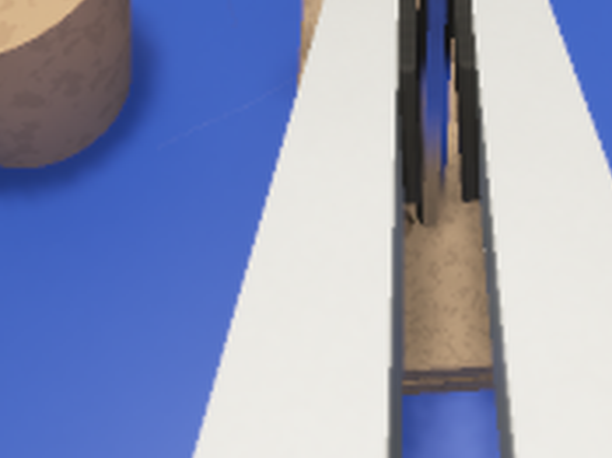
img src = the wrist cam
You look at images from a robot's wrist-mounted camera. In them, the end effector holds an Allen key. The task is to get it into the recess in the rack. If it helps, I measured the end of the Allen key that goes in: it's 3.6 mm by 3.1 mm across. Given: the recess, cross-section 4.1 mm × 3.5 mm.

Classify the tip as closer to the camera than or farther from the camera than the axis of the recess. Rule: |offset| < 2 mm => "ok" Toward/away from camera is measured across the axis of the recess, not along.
ok

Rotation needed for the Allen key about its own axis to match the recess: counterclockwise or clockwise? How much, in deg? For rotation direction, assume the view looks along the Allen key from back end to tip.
Can't tell exactly from this view: probably between 17° clockwise and 12° counterclockwise. A closer look or another angle would help.

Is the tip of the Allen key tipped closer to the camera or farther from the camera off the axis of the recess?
closer

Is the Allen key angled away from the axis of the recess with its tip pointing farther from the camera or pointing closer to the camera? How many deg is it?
closer, 7°
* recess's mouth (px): [398, 221]
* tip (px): [430, 215]
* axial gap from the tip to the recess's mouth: 2 mm
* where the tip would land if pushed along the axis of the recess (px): [430, 222]
